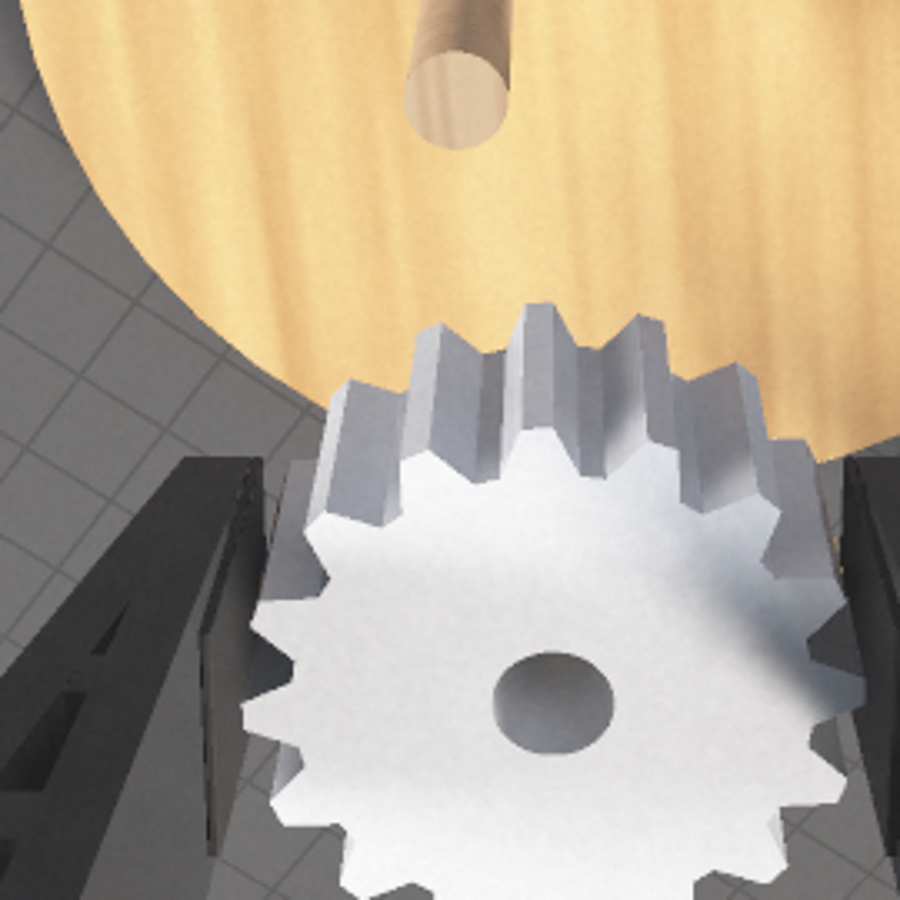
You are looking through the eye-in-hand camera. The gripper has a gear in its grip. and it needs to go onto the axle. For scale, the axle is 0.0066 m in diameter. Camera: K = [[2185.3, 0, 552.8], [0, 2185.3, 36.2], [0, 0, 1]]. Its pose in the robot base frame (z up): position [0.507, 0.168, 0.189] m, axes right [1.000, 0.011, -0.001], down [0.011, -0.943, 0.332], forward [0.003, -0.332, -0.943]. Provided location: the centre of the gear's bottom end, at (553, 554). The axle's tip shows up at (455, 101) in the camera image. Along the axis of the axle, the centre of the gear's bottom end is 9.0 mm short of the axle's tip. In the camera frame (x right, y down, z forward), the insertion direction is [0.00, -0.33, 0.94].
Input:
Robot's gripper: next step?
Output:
Shift the gear 8 mm to the left and 27 mm nearer to the camera. Then guide it straight on.
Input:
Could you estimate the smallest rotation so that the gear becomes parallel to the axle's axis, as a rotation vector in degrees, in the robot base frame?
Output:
[0, 0, 0]
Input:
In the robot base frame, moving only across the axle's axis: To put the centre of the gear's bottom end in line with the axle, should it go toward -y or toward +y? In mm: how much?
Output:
+y, 27 mm
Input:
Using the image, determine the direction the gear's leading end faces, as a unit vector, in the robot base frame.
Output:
[0.00, 0.00, -1.00]
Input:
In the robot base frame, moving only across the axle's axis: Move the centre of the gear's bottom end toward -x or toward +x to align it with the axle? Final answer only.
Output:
-x
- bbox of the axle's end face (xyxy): [403, 51, 508, 149]
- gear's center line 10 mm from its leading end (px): (553, 648)
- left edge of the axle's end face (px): (403, 98)
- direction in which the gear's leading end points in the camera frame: [0.00, -0.33, 0.94]
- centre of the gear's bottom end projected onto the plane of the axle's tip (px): (553, 480)
